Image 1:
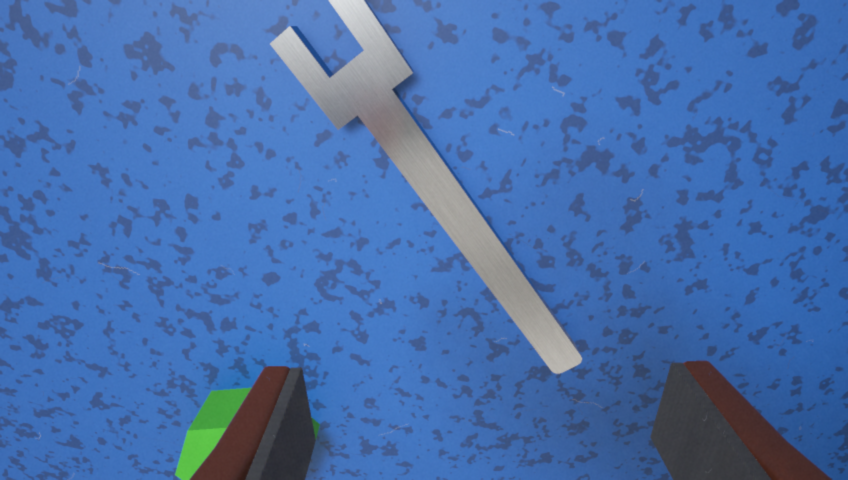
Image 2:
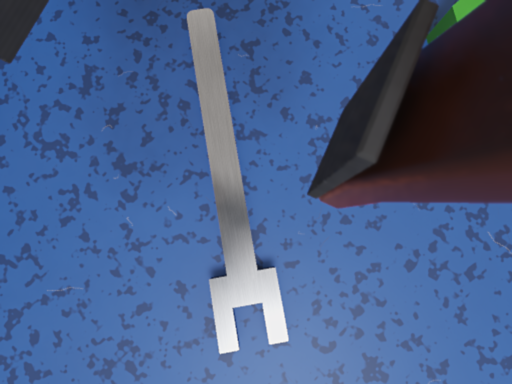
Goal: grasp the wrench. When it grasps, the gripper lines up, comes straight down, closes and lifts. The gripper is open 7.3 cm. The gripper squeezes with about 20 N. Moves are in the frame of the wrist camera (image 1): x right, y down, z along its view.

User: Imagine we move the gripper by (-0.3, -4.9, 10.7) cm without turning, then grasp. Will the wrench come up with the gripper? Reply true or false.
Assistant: true

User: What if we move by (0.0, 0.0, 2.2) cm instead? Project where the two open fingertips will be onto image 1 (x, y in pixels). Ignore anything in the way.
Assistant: (331, 372) and (613, 369)

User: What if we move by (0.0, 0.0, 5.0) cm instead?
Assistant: (349, 347) and (576, 344)

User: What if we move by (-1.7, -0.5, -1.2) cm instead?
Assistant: (203, 401) and (600, 397)

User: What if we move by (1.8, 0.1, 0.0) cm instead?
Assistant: (395, 406) and (746, 403)

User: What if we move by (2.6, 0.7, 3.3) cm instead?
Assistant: (430, 384) and (687, 381)

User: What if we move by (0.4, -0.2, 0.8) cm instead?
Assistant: (337, 383) and (660, 379)

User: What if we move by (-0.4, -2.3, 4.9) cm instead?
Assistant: (337, 275) and (565, 271)
